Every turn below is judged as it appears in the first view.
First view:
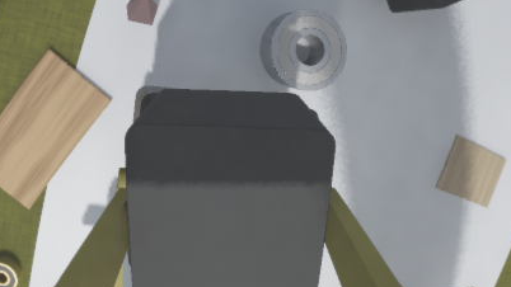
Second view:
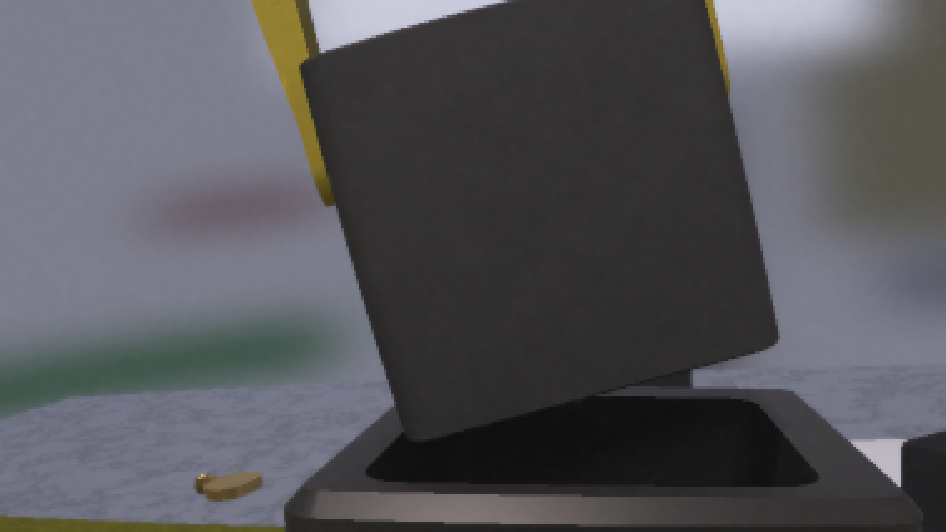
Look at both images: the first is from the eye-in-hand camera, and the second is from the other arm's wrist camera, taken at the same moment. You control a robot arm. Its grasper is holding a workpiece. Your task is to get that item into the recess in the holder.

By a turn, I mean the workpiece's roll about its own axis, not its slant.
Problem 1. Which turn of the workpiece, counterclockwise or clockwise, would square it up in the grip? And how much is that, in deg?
Counterclockwise, 2°
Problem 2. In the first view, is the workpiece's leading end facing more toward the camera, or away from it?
Away
